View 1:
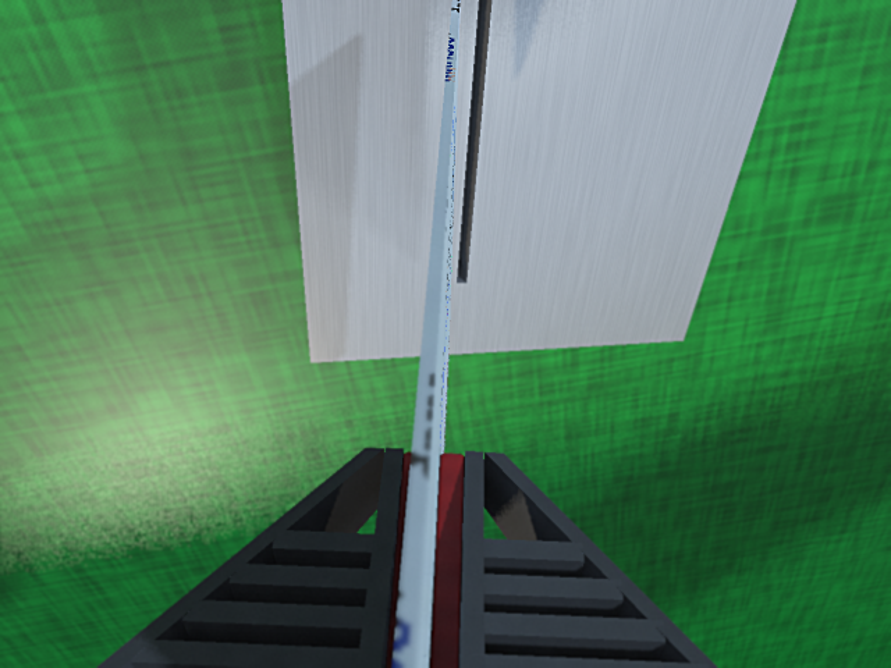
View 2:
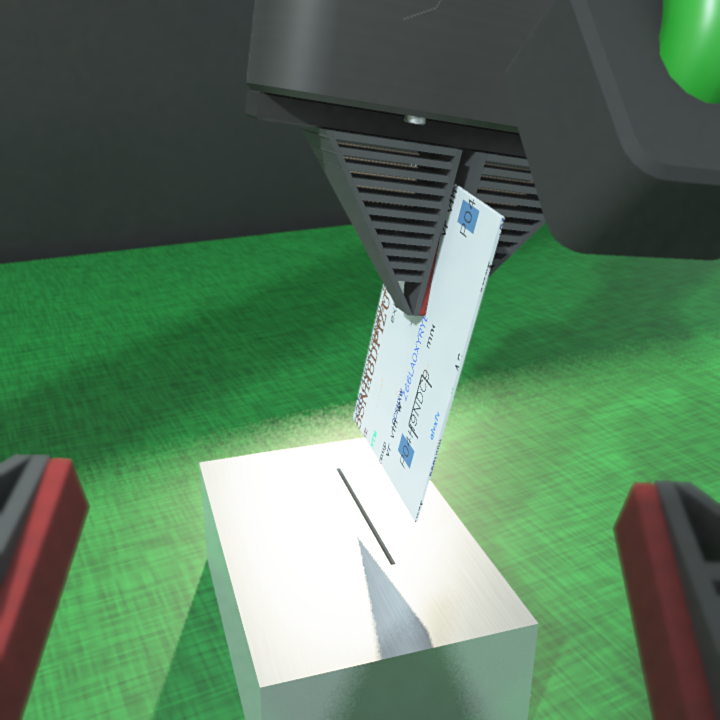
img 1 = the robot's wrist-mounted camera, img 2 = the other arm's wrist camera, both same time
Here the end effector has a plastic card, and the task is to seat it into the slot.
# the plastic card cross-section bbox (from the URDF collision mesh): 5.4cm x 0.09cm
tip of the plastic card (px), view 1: (450, 198)
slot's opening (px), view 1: (473, 141)
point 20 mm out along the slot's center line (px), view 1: (497, 223)
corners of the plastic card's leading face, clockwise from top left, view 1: (452, 3), (460, 3), (449, 347), (443, 347)
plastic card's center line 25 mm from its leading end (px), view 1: (444, 309)
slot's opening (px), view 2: (363, 511)
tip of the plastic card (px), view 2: (382, 466)
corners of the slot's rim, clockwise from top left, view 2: (335, 469), (340, 468), (396, 563), (389, 564)
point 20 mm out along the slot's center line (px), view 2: (363, 453)
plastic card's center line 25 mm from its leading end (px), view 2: (400, 393)
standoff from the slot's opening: 15.4 mm
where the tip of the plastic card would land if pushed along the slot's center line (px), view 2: (381, 510)
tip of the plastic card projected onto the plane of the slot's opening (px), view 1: (436, 137)

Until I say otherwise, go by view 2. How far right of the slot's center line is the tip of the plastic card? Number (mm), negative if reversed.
+5.6

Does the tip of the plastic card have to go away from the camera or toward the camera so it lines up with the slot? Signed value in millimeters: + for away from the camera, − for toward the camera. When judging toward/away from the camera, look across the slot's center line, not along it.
-0.9

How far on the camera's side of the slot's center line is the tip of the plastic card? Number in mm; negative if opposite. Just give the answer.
-0.9

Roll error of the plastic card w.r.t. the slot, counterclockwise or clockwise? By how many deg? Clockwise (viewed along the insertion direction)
1 deg counterclockwise

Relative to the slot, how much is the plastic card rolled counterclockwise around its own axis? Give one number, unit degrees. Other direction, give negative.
+1

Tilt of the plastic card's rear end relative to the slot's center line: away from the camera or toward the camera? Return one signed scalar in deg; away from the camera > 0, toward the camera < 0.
-2

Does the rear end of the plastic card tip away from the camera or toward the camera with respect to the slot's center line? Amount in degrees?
2 deg toward

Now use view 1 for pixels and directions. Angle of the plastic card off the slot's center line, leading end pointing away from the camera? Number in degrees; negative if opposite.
+8
